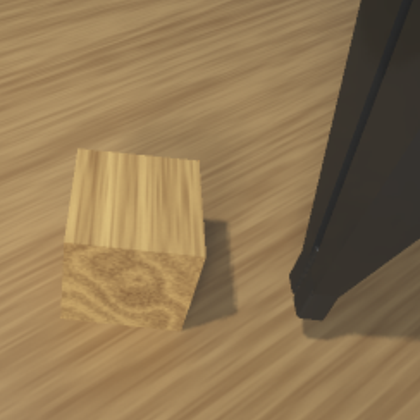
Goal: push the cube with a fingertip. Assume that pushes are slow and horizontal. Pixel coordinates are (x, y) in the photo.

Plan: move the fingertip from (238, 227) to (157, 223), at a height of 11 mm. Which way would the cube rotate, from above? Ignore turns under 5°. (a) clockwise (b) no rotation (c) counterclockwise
c
